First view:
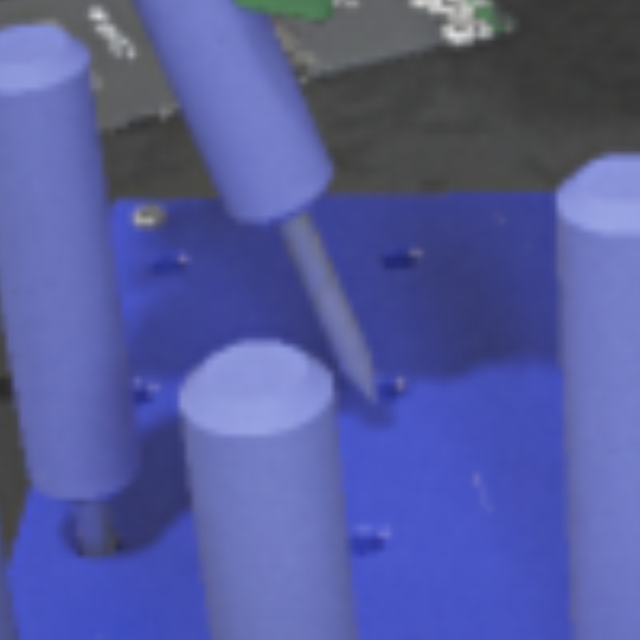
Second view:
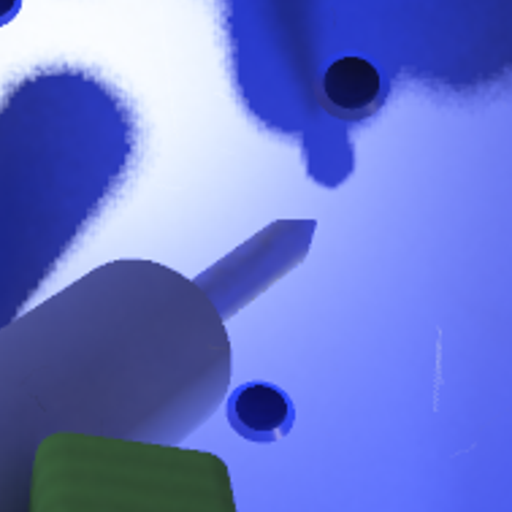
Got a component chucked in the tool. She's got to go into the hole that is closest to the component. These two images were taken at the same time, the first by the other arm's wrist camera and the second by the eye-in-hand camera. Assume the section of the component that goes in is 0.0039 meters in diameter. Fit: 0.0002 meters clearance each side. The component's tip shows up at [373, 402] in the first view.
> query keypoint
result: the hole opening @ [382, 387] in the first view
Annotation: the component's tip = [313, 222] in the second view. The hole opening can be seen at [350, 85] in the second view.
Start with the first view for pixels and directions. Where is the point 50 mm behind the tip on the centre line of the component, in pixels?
[210, 30]

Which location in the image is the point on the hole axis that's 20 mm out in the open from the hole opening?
[371, 241]

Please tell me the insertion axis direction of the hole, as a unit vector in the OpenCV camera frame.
[-0.01, 0.81, 0.59]

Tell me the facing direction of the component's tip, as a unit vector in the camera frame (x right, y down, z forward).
[0.27, 0.76, 0.59]

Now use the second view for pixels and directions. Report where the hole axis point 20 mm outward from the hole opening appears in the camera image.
[327, 170]

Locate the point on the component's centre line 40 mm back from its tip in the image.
[73, 401]

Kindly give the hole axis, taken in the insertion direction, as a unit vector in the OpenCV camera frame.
[0.29, -0.34, 0.89]

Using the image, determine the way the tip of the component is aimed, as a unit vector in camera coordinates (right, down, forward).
[0.55, -0.27, 0.79]

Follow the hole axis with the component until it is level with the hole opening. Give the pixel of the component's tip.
[319, 201]

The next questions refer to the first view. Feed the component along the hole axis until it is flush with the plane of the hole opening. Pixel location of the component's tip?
[376, 436]

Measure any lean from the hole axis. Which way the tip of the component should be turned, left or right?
It should be turned to the left.

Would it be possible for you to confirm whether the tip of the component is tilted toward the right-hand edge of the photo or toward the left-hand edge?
It is tilted toward the right-hand edge.

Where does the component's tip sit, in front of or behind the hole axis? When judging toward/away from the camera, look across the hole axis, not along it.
In front

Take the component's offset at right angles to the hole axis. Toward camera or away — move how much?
10.0 mm away from the camera.
